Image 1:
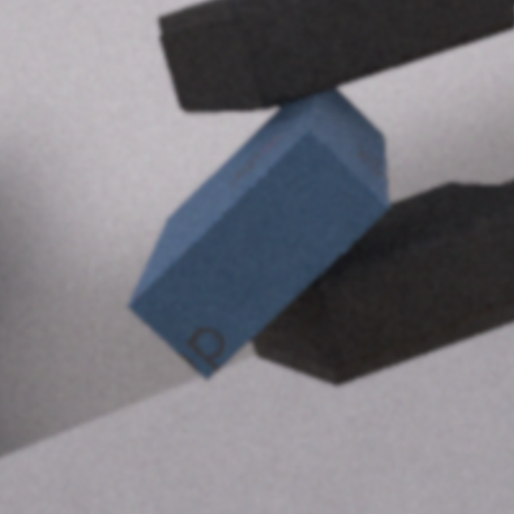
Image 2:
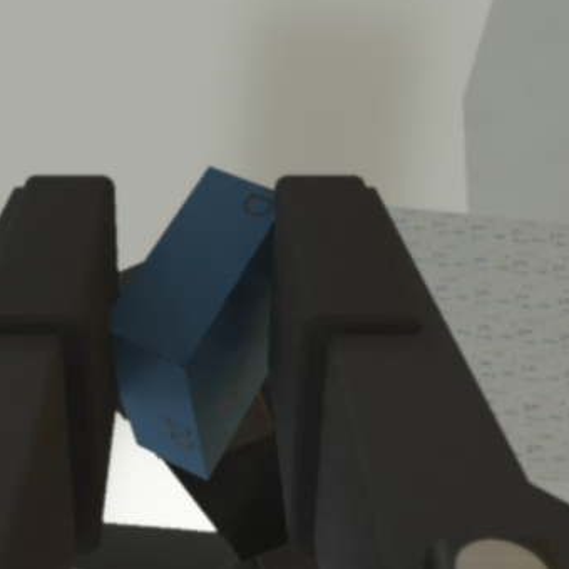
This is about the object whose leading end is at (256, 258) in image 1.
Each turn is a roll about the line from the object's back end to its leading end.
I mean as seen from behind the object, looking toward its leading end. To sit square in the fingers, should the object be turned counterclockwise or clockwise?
Counterclockwise
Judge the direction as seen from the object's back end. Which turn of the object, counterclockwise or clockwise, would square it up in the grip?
Counterclockwise
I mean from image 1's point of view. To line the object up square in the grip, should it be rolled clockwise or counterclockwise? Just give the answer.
Clockwise
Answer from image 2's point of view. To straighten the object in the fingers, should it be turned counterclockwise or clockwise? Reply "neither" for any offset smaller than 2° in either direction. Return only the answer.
Counterclockwise
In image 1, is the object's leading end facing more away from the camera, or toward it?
Toward
